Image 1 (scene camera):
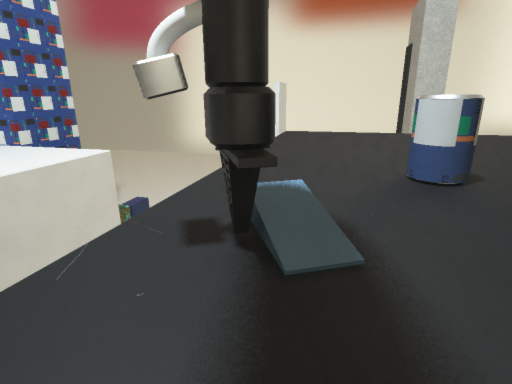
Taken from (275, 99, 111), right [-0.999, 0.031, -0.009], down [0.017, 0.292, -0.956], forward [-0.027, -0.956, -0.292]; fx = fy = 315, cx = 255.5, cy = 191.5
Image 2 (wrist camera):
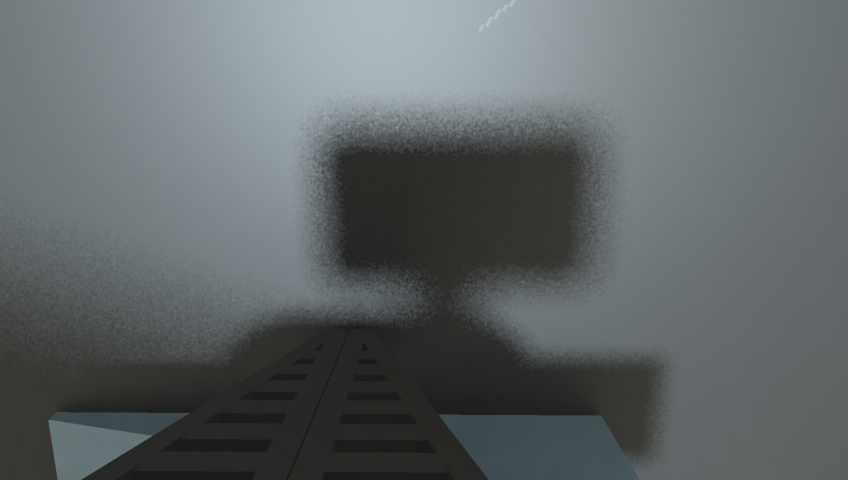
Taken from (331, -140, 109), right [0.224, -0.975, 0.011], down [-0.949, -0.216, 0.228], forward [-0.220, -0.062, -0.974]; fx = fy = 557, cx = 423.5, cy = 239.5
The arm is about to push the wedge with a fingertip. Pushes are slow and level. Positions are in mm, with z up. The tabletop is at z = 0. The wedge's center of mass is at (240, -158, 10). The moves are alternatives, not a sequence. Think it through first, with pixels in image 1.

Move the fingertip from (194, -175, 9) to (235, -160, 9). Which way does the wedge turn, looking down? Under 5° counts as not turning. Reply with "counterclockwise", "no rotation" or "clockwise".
Center of mass: (288, 215)
Path: (334, 209) to (293, 215)
The line of the push goes through the center of mass.
That leaves almost no lever to turn it.
Answer: no rotation

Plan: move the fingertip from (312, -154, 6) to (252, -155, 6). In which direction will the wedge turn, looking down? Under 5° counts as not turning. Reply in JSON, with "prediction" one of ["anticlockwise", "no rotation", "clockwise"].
Center of mass: (288, 215)
Path: (206, 223) to (275, 221)
Looking along the push, its line passes 2 mm right of the center of mass.
That leaves almost no lever to turn it.
Answer: {"prediction": "no rotation"}

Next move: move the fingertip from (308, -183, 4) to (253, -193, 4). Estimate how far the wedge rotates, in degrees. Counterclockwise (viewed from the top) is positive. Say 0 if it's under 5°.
Center of mass: (288, 215)
Path: (213, 212) to (270, 208)
Looking along the push, its line passes 37 mm left of the center of mass.
Pushing on the left turns it clockwise.
Answer: -21

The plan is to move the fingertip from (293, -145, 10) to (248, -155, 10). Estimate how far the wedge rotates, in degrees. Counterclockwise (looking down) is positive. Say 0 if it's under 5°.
Center of mass: (288, 215)
Path: (226, 222) to (279, 216)
Looking along the push, its line passes 1 mm right of the center of mass.
That leaves almost no lever to turn it.
Answer: 0

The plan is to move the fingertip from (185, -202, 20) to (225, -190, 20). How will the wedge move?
Center of mass: (288, 215)
Path: (337, 189) to (299, 193)
Looking along the push, its line passes 26 mm right of the center of mass.
Pushing on the right turns it counterclockwise.
Answer: It slides, and turns counterclockwise by about 10° (seen from above).
